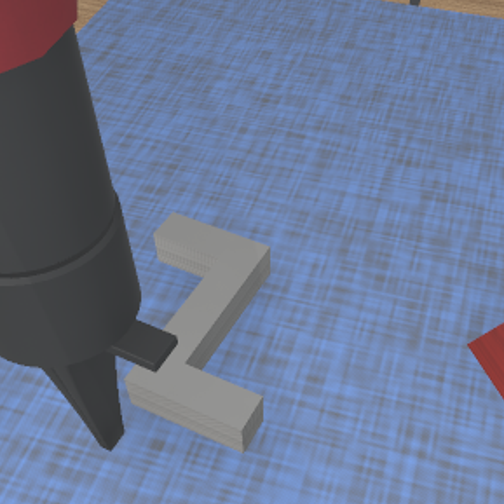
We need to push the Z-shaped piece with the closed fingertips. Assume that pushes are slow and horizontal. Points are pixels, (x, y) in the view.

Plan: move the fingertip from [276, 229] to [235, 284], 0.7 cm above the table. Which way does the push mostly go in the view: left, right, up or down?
down

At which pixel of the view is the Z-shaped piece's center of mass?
[204, 320]

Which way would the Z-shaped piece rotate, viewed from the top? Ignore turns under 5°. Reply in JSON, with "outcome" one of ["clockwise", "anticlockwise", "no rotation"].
{"outcome": "no rotation"}
